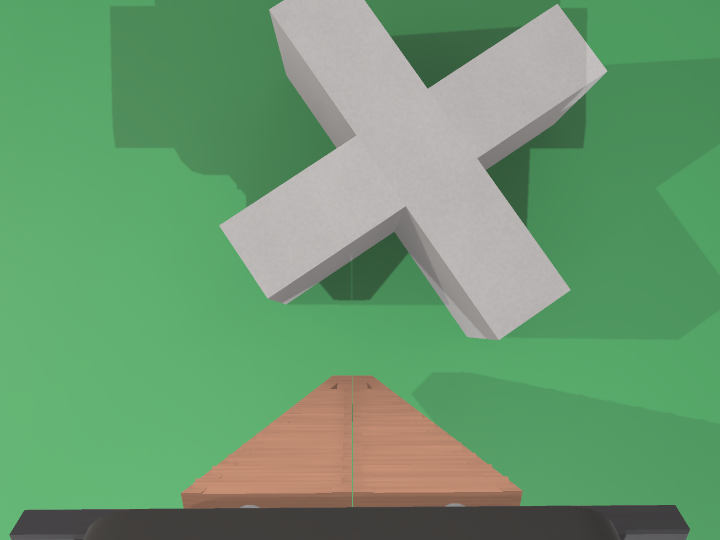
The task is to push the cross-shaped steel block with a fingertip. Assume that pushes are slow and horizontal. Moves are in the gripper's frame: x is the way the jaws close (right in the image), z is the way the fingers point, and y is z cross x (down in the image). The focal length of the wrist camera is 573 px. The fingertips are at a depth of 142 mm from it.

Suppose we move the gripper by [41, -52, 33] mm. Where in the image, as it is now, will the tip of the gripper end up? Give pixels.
[508, 145]

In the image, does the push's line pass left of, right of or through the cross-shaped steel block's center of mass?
Right of it

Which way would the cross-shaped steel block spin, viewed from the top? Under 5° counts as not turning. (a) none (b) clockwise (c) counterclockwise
c
